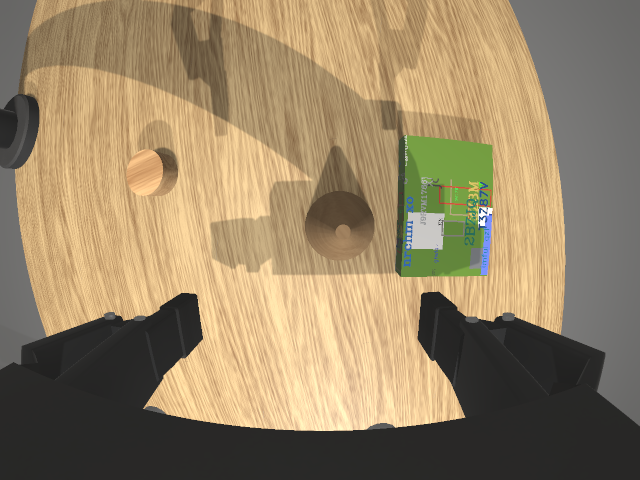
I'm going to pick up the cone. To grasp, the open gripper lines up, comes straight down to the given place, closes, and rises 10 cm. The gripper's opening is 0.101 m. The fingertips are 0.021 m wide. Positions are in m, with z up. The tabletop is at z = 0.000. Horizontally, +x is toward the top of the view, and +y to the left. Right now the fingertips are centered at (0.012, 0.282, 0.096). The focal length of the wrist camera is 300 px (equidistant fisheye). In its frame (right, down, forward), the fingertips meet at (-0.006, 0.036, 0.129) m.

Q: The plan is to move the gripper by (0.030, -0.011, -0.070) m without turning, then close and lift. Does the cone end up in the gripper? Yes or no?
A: Yes
